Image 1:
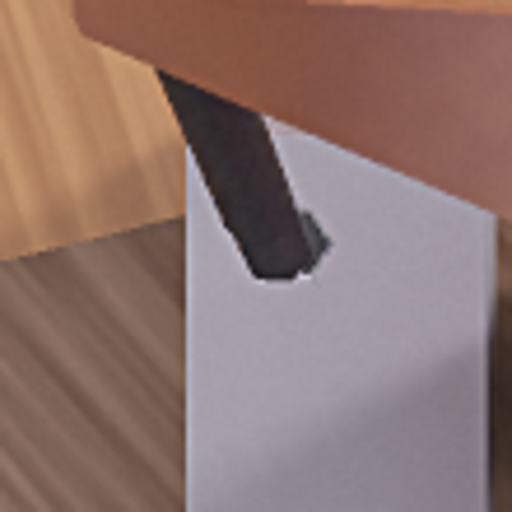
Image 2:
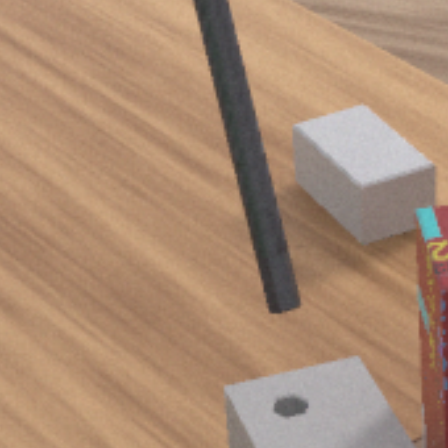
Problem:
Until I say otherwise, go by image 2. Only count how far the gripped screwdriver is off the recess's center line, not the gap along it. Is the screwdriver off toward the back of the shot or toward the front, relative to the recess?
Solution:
Toward the back
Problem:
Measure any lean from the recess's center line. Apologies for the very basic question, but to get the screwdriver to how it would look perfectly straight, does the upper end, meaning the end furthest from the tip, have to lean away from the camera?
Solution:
No
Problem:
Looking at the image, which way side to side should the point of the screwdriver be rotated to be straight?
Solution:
Left
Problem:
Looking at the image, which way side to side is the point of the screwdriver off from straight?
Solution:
Right
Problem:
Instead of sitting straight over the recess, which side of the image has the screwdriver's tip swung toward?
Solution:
Right
